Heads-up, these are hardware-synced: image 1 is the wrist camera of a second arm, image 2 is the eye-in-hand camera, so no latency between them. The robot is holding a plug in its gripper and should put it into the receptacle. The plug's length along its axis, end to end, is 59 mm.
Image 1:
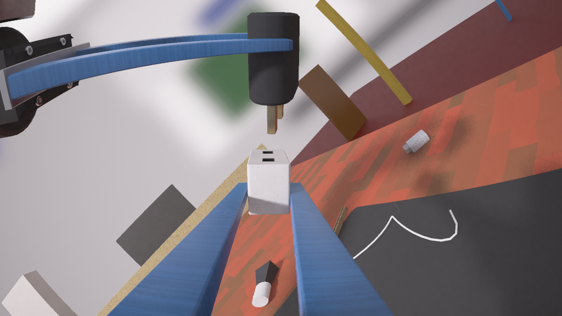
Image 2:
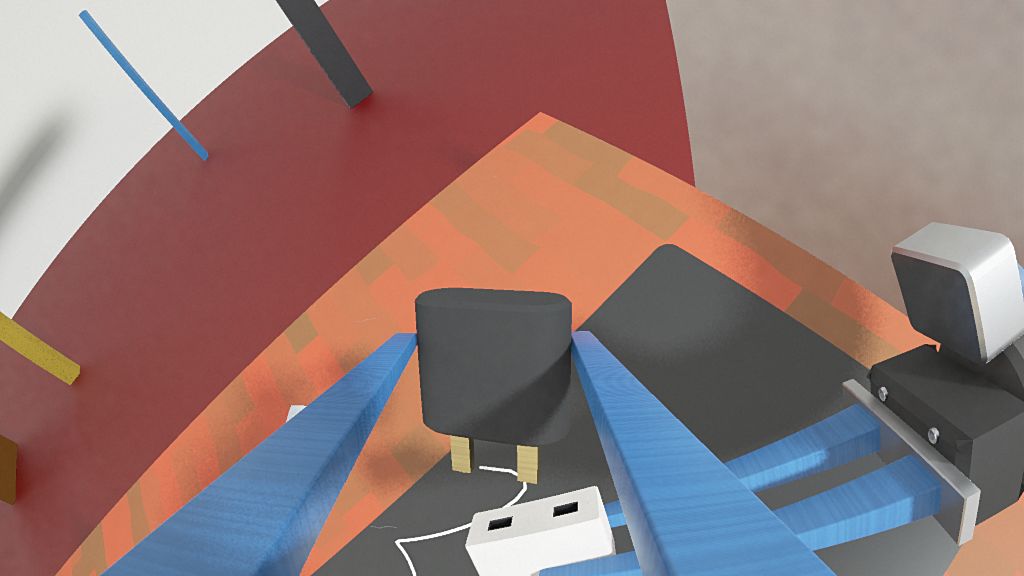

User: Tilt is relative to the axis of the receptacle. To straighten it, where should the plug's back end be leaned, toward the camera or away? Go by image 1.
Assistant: It should be leaned away from the camera.

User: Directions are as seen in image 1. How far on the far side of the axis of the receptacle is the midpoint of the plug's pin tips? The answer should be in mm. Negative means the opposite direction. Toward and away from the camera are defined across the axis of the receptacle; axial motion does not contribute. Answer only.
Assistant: 8

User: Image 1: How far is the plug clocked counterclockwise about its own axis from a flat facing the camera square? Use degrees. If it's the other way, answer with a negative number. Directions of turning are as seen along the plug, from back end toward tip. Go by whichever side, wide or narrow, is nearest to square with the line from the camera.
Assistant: -10

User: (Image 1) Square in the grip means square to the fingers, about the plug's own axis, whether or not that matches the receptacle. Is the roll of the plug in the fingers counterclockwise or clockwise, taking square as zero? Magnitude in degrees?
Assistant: clockwise, 17°

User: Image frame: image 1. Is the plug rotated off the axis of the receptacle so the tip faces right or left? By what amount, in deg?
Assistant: 0°

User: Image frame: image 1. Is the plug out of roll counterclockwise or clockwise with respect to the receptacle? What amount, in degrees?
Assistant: clockwise, 12°

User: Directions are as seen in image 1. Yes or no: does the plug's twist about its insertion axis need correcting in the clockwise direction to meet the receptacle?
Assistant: No
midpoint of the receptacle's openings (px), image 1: (268, 155)
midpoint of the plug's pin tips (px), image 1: (276, 124)
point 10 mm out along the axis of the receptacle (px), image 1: (268, 136)
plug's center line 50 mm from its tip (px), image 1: (275, 30)
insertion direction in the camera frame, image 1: [0.00, 0.98, 0.18]
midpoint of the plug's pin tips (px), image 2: (495, 475)
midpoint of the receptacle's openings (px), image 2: (532, 516)
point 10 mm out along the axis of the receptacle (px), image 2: (522, 492)
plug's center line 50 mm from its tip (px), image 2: (491, 325)
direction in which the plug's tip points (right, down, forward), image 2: [0.01, 0.98, 0.19]
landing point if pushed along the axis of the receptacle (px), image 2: (511, 513)
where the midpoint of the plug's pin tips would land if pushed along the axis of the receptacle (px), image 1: (276, 153)

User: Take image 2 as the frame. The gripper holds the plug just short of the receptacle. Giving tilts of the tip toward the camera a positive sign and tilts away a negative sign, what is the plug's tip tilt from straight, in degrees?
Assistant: -6°

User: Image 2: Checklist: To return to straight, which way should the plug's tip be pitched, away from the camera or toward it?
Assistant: The tip should be pitched 6° toward the camera.
